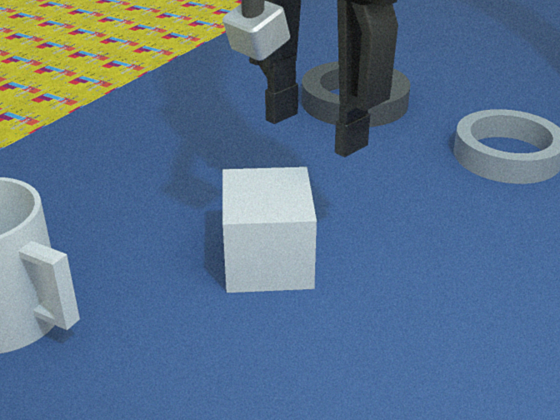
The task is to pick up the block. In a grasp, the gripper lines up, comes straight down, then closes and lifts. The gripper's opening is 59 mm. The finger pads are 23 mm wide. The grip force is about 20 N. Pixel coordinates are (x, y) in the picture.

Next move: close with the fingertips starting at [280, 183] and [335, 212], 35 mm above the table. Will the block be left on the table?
Yes
